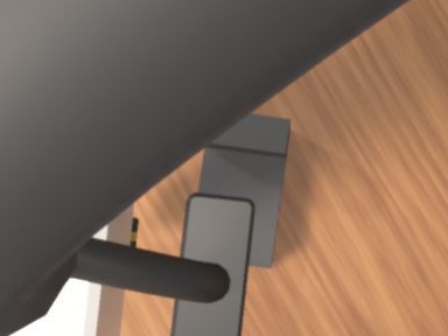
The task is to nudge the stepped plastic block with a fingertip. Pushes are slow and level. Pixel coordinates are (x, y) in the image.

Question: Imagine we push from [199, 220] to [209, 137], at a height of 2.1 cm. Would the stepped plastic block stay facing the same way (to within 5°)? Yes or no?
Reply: No

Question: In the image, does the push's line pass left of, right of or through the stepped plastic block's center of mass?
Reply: Left of it

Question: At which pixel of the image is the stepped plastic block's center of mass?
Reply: [242, 173]

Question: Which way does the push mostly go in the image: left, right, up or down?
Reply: up
